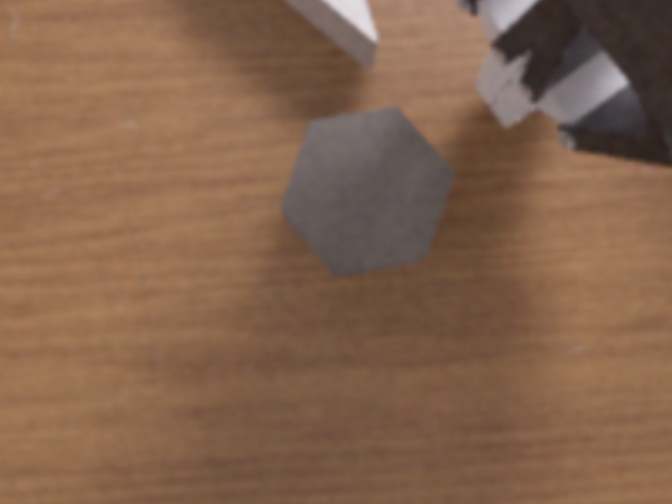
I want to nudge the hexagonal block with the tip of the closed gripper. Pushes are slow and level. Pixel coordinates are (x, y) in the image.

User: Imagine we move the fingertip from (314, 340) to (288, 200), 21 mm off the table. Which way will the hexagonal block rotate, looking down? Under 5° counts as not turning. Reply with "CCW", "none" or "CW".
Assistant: CW

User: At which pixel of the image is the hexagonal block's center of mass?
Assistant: (365, 195)

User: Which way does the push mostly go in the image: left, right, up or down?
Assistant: up
